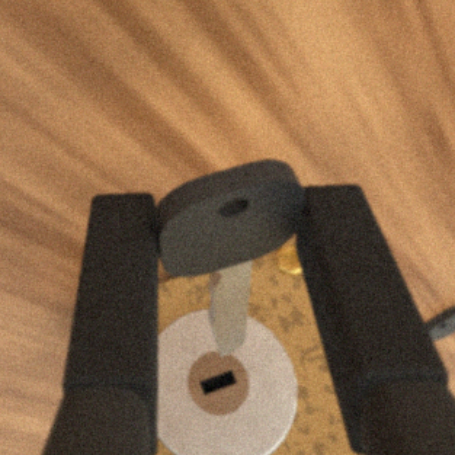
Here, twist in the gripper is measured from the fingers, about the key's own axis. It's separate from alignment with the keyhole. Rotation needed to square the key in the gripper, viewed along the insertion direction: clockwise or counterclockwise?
Clockwise

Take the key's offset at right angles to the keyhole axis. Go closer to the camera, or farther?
Farther.

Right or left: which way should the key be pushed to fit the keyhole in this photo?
It should be pushed to the left.
